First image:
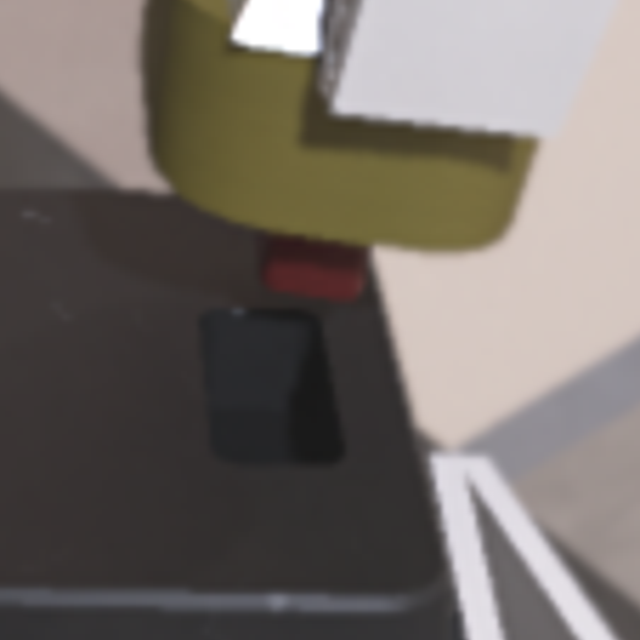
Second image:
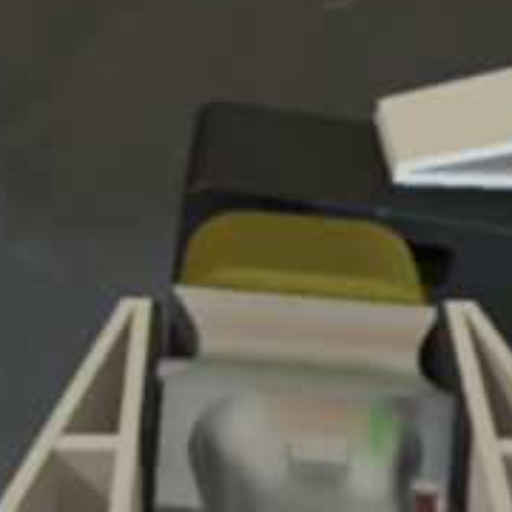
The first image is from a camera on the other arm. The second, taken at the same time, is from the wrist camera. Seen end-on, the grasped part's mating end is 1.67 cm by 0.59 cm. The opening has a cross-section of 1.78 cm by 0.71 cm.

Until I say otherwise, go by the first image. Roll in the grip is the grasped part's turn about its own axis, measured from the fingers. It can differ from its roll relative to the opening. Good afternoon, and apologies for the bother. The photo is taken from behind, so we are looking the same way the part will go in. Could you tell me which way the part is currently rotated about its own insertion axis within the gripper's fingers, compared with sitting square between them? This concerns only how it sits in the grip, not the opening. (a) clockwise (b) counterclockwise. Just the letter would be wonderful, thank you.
a
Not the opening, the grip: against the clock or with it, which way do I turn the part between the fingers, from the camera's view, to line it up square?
against
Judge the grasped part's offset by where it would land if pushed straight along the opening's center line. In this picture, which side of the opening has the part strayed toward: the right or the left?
It has strayed toward the right.
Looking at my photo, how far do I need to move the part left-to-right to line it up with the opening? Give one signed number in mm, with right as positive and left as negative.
-1.3 mm
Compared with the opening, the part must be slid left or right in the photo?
Left
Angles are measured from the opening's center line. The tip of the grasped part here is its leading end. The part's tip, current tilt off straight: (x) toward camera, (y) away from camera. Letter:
y
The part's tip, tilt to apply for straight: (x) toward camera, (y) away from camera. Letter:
x
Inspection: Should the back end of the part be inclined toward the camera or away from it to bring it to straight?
The back end should be inclined 3° away from the camera.
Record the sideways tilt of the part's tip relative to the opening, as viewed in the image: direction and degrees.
Left, 9°
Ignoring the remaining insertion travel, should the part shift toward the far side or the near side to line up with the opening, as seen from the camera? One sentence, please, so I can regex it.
It should shift toward the near side.
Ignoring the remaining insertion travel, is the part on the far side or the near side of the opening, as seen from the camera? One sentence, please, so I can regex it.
It is on the far side.
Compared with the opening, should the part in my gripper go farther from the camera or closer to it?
It should go closer to the camera.
